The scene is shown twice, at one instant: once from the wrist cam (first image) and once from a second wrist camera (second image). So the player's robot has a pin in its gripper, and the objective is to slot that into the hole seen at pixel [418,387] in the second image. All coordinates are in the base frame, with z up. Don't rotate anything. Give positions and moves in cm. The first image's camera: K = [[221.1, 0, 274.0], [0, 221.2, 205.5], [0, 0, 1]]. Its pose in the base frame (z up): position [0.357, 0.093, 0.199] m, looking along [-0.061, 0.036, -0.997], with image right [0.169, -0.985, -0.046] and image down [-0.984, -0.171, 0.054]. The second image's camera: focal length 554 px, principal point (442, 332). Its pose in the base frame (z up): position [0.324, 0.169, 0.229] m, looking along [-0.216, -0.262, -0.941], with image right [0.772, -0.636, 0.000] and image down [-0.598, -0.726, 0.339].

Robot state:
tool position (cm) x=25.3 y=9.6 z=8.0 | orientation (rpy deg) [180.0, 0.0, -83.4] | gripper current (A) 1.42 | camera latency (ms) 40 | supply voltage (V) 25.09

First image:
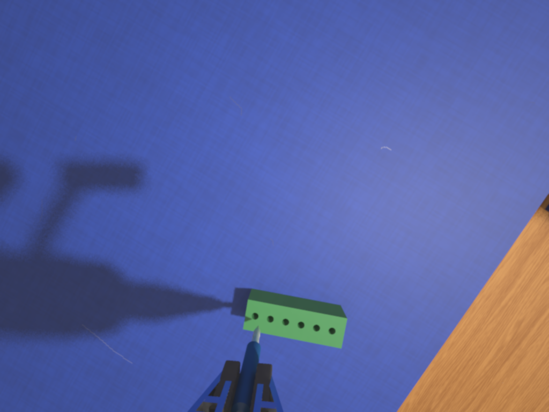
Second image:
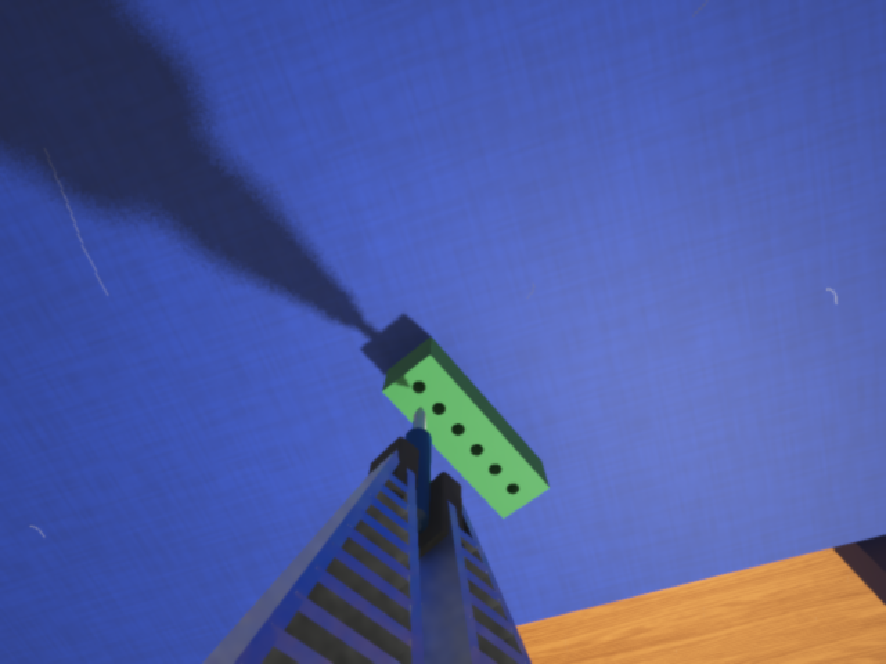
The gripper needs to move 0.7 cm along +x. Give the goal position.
x=26.0 y=9.6 z=8.0

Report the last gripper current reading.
1.42 A

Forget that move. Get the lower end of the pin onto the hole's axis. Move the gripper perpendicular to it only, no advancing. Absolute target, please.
x=25.5 y=10.0 z=8.0
